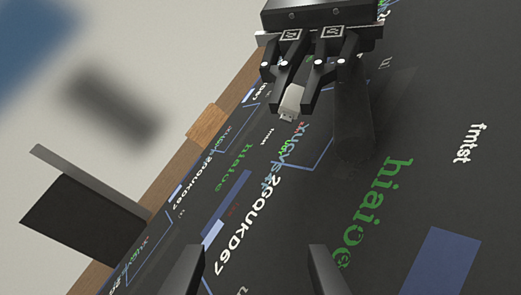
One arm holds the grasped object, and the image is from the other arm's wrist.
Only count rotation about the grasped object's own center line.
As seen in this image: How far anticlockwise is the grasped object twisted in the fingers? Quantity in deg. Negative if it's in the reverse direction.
-24
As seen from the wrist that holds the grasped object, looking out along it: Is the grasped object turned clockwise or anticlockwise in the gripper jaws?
anticlockwise
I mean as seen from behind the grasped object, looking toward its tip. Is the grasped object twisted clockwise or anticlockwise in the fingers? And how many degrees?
24° anticlockwise
